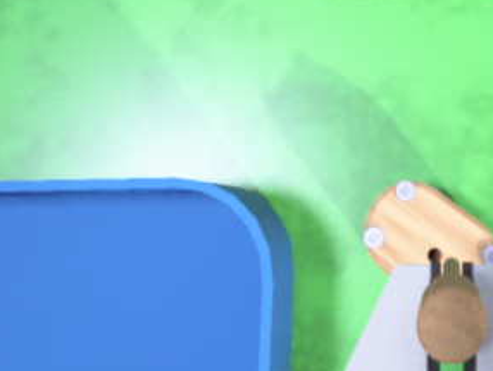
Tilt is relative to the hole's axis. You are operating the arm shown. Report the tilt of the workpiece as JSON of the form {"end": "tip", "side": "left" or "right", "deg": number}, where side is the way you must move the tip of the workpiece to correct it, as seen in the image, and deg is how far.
{"end": "tip", "side": "left", "deg": 5.2}

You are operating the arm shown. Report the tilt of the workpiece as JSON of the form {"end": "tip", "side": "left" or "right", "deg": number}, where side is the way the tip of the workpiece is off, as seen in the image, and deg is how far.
{"end": "tip", "side": "right", "deg": 5.2}

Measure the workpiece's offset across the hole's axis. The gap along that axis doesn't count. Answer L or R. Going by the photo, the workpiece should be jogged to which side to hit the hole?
L

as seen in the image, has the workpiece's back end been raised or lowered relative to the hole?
it's been lowered.

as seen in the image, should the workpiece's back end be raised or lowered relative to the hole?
it should be raised.

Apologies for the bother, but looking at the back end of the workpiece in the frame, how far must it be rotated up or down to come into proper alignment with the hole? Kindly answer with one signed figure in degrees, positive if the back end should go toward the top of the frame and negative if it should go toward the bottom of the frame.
+3.4°
